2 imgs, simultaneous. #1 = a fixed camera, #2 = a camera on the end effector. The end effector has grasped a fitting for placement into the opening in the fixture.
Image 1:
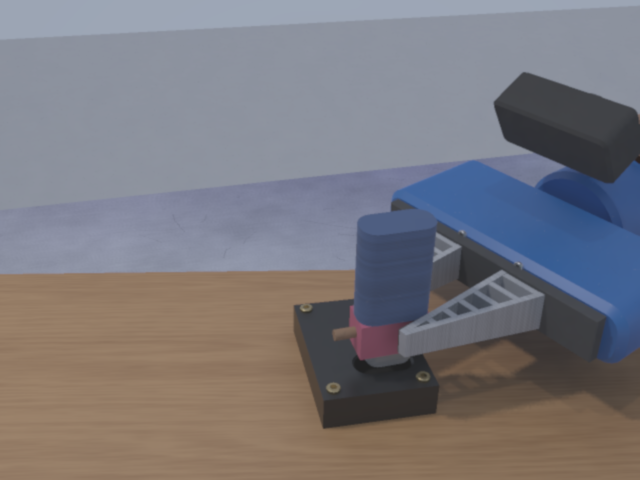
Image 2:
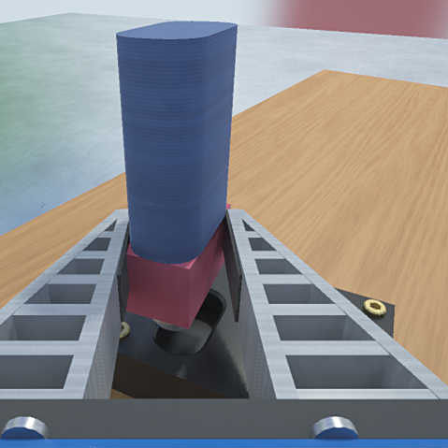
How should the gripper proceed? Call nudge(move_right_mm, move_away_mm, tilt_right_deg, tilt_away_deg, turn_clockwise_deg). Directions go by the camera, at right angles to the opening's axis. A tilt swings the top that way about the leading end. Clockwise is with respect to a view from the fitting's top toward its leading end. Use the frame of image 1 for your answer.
nudge(-1.9, 2.2, 0, 2, 3)
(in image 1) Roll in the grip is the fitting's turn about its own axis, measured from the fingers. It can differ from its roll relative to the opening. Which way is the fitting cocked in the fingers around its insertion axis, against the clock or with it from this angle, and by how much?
With the clock, 22°
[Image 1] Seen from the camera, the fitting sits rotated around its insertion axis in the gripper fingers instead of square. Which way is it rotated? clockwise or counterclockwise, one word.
clockwise
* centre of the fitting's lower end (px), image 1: (387, 358)
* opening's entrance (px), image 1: (382, 361)
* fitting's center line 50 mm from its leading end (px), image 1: (394, 263)
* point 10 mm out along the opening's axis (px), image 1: (384, 343)
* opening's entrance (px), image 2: (191, 317)
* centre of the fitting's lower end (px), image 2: (181, 306)
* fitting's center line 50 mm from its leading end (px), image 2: (181, 128)
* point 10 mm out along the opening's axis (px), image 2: (192, 289)
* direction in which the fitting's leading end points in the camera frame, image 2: [0.00, 0.86, 0.50]
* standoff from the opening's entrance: 0.36 cm
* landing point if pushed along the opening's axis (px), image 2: (180, 316)
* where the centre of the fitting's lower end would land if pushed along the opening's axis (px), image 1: (386, 364)
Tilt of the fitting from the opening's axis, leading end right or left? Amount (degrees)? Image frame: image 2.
right, 1°
